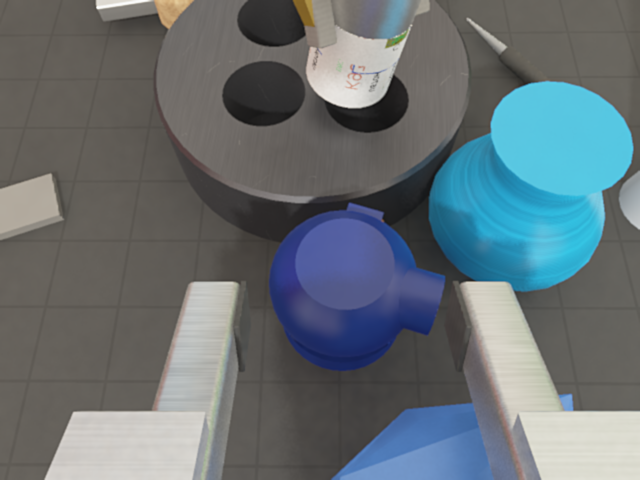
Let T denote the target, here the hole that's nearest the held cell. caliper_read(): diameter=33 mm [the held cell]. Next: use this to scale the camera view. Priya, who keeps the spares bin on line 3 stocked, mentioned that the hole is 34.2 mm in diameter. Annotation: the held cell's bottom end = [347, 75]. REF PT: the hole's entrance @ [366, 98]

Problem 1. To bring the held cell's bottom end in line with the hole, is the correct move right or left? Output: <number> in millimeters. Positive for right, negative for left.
8
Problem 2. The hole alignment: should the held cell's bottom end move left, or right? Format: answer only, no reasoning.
right
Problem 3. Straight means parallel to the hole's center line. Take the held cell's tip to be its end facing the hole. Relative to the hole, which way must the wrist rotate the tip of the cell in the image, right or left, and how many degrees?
Right, 10 degrees
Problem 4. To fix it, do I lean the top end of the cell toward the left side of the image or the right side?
Left side
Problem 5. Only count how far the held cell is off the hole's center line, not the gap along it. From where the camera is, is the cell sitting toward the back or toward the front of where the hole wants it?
back
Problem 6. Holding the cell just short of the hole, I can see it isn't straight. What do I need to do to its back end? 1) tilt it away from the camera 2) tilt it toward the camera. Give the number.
2
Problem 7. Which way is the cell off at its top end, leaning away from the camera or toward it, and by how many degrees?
Away from the camera, 3°
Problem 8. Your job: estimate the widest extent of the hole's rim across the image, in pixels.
84 px
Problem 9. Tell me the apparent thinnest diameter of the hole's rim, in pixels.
66 px
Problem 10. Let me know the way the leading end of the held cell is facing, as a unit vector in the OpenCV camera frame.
[-0.16, 0.45, 0.88]
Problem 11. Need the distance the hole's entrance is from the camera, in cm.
22.9 cm
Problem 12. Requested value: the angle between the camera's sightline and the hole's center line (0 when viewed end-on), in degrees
40°
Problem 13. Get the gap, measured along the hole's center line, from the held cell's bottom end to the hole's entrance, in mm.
8 mm
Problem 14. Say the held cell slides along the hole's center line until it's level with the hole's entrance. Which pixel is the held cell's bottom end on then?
[346, 89]
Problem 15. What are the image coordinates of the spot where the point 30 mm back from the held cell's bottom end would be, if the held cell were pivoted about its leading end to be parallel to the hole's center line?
[350, 14]
